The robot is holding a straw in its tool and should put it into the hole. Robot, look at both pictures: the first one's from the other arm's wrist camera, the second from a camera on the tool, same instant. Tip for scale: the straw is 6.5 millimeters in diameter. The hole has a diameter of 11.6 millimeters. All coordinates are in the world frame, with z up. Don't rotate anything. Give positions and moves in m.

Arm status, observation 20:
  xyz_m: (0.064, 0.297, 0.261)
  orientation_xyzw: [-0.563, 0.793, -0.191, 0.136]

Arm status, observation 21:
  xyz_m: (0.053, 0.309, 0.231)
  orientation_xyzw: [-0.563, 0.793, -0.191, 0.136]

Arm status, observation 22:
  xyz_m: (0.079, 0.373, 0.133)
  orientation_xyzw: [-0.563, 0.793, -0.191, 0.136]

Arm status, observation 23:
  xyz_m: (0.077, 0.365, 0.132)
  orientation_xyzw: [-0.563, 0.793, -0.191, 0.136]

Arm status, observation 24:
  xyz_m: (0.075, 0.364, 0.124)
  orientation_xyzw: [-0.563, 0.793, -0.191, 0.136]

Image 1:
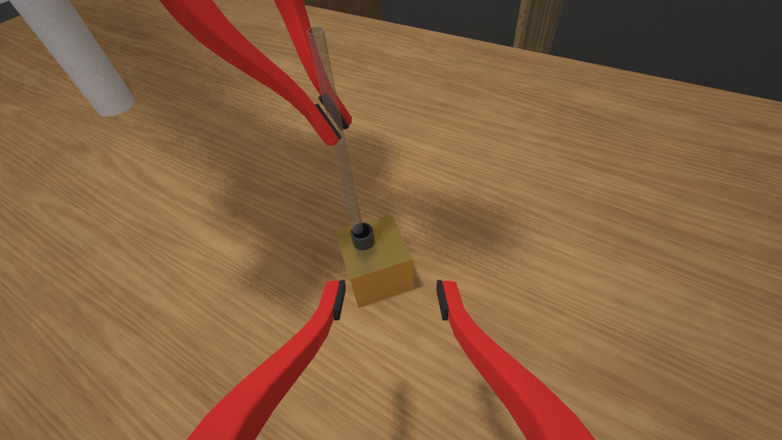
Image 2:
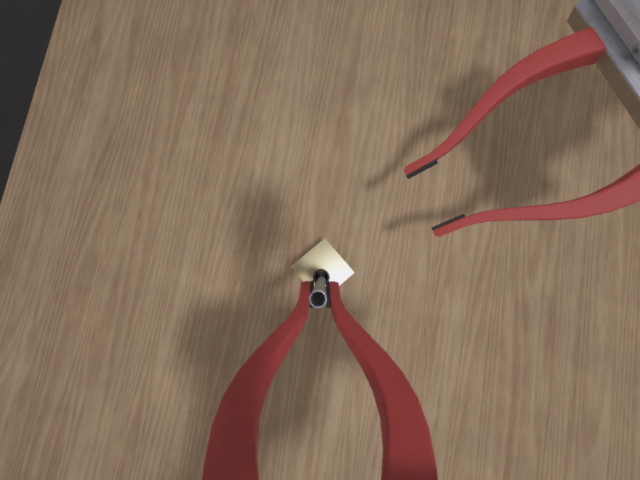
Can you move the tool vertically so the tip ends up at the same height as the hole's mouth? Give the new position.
(0.075, 0.364, 0.124)
